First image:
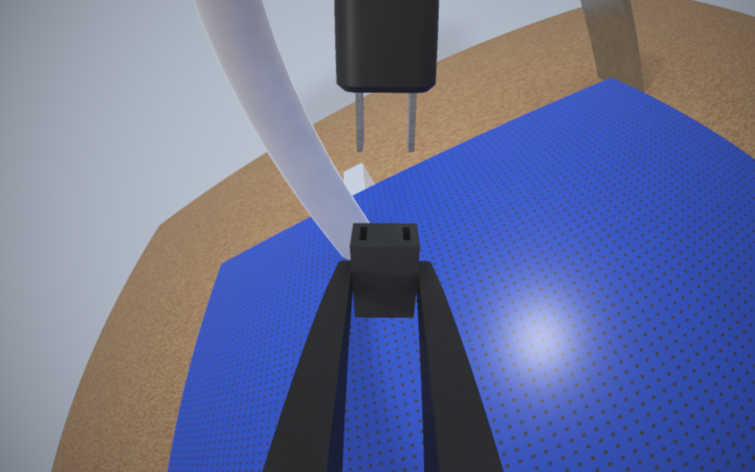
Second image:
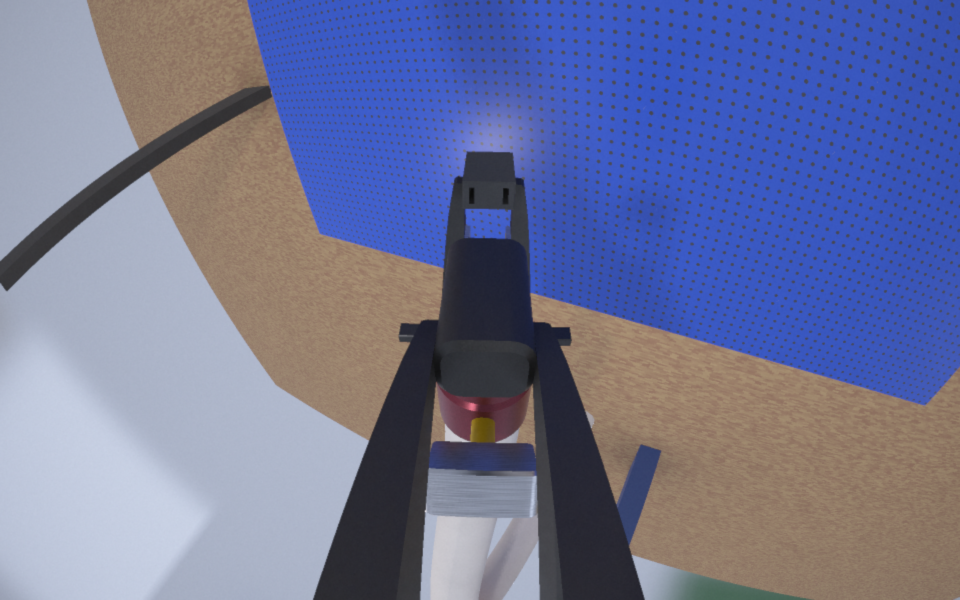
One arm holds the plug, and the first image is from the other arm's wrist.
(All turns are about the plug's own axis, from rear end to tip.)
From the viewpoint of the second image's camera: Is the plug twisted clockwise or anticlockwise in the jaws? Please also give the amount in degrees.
0.0°
